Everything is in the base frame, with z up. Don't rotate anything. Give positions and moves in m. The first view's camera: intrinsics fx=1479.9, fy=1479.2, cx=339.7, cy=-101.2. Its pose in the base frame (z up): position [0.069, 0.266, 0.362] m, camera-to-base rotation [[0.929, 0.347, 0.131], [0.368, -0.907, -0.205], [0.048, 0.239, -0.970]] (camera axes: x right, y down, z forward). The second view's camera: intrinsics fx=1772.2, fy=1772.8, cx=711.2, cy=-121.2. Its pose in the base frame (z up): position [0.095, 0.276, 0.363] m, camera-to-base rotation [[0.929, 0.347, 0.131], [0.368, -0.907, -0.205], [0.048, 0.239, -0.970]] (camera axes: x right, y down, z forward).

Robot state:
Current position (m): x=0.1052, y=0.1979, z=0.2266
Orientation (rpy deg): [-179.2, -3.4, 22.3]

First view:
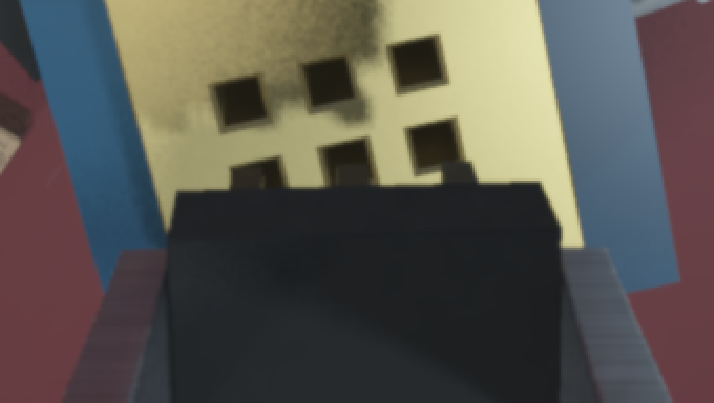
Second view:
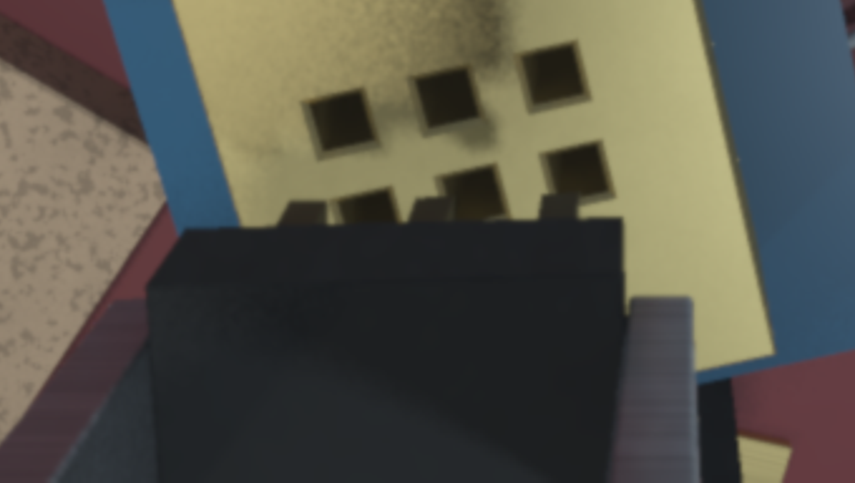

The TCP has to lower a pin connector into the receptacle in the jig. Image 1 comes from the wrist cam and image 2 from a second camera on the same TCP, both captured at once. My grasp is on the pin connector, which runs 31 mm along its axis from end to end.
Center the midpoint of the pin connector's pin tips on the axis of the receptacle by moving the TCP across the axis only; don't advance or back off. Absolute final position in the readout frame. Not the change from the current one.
x=0.1044, y=0.1990, z=0.2266
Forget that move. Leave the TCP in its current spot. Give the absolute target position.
x=0.1052, y=0.1979, z=0.2266
